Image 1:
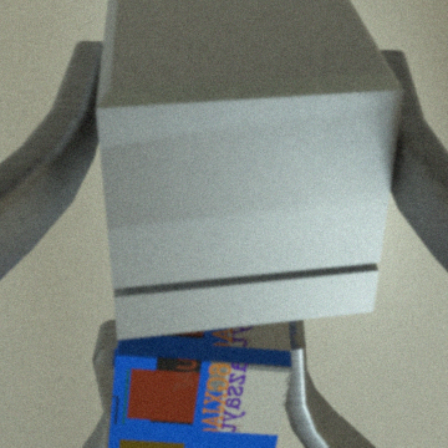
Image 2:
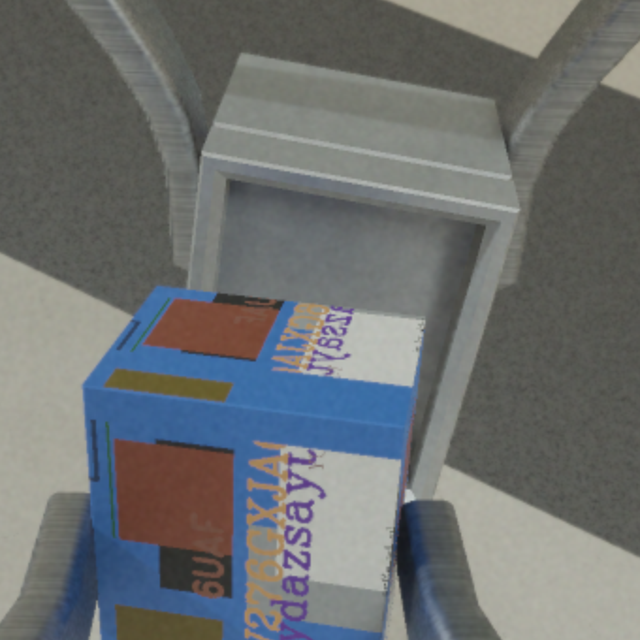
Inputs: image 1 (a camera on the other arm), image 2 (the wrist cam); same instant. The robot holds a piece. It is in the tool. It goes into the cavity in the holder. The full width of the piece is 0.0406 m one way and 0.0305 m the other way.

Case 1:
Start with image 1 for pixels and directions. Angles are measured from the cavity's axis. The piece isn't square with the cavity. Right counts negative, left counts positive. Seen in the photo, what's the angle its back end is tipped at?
7°

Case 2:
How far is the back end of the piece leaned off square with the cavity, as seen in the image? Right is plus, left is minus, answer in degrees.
-7°

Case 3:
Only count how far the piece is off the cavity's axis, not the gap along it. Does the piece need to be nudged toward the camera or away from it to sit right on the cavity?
Toward it

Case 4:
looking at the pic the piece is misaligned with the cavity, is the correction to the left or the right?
to the right

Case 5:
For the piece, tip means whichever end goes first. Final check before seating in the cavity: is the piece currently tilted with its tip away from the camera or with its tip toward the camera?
It is tilted with its tip 4° away from the camera.
